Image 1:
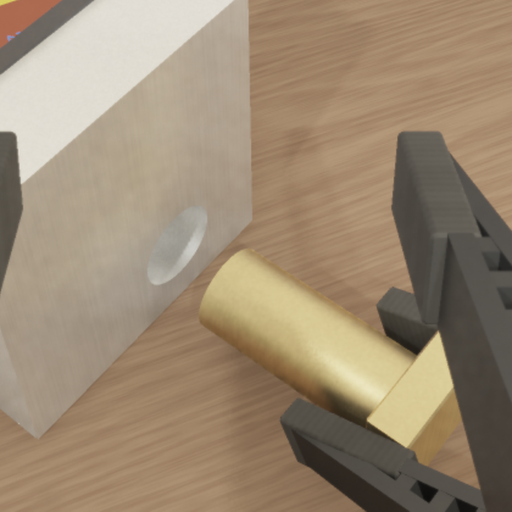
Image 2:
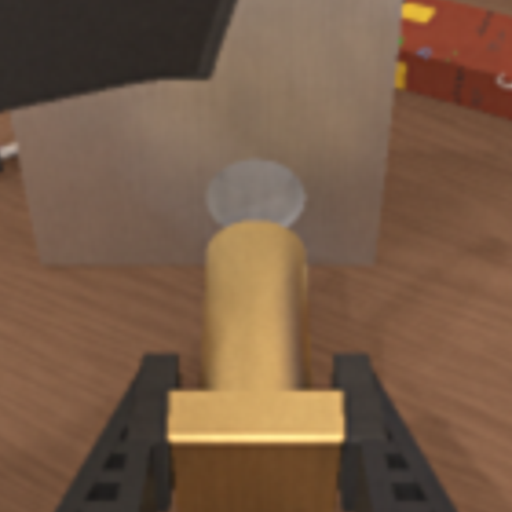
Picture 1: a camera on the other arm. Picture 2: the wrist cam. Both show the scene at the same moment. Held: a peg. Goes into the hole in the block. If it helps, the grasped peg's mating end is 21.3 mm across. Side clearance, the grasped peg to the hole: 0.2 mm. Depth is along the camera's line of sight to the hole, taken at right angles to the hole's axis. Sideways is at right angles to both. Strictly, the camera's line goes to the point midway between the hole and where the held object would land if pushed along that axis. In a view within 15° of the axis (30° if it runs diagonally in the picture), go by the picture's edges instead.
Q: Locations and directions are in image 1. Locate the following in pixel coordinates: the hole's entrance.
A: (178, 245)
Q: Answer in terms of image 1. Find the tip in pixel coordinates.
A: (227, 287)
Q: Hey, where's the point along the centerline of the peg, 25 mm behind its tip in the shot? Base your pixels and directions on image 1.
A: (313, 345)
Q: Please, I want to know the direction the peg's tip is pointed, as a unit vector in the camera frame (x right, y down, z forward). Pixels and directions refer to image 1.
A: [-0.77, -0.47, 0.44]
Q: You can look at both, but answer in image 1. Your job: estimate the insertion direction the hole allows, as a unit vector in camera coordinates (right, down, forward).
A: [-0.77, -0.47, 0.44]
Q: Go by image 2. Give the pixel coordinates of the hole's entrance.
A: (255, 198)
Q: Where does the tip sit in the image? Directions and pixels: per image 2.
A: (256, 258)
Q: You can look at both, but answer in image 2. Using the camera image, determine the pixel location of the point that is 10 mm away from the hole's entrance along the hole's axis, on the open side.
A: (255, 228)
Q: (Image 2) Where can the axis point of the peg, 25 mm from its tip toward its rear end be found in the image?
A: (256, 345)
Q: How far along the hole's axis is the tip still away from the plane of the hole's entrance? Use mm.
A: 15.0 mm
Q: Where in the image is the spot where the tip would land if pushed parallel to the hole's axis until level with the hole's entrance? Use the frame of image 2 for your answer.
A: (256, 212)
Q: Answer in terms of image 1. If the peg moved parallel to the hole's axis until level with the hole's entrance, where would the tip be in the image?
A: (179, 254)
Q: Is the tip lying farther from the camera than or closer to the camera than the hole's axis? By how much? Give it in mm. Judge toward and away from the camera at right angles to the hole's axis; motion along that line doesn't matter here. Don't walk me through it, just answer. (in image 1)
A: 3.7 mm farther
